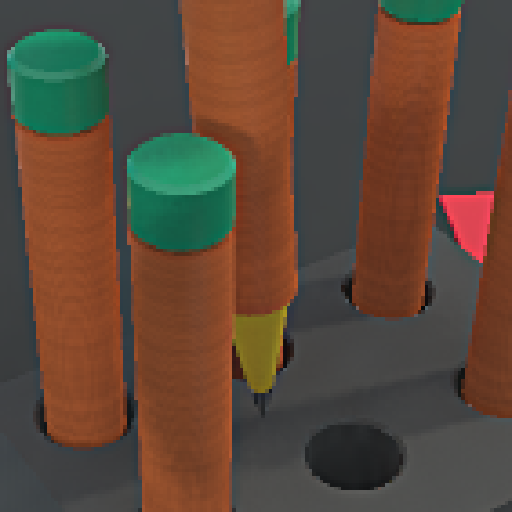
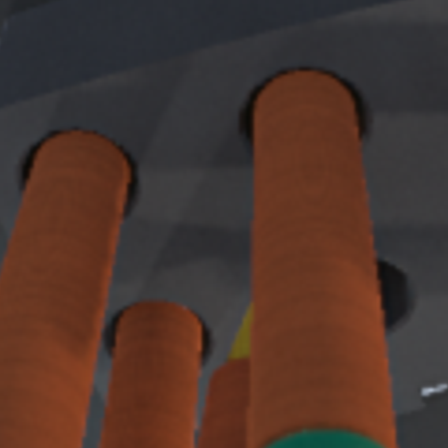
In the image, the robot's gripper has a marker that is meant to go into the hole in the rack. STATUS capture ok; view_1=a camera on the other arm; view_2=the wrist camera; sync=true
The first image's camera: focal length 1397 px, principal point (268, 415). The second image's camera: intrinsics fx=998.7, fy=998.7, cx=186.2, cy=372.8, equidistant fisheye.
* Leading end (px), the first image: (263, 413)
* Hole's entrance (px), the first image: (354, 453)
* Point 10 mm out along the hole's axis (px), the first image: (357, 414)
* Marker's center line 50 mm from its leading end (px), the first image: (247, 209)
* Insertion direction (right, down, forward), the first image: [-0.03, 0.74, 0.67]
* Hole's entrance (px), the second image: (359, 300)
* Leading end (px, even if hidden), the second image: (281, 244)
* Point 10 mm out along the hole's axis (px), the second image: (363, 340)
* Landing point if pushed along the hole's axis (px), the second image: (281, 238)
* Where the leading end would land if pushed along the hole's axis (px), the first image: (262, 420)
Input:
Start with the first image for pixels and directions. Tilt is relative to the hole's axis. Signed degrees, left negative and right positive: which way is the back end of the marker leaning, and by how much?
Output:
-4°
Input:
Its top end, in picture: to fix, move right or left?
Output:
right
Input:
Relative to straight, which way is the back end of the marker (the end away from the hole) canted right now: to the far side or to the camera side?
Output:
Camera side
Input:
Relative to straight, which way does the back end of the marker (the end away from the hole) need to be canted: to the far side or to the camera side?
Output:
Far side
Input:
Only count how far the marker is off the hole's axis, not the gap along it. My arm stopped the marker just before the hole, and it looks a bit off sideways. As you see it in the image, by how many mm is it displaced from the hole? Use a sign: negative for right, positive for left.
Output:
+18 mm
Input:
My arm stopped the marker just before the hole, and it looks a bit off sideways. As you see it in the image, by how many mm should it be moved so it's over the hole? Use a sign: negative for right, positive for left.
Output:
-18 mm
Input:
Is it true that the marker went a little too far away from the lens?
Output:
Yes
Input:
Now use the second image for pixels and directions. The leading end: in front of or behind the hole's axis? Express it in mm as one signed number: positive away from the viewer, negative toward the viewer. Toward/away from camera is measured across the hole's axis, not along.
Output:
-15
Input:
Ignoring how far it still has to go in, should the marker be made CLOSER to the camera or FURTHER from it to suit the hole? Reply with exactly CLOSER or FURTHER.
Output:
FURTHER
